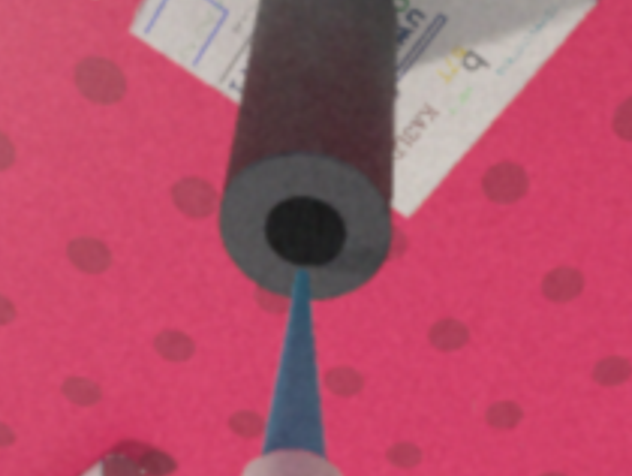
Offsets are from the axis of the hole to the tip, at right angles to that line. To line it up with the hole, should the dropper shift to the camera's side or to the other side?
the camera's side
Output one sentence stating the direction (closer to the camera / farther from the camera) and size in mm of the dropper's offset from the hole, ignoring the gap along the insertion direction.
The dropper is 5 mm farther from the camera.
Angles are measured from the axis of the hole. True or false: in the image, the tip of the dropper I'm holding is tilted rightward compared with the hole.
False
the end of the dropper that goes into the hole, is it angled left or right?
left
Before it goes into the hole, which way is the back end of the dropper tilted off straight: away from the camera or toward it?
The back end is tilted 13° away from the camera.
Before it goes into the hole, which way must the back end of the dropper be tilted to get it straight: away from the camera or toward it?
The back end must be tilted 13° toward the camera.
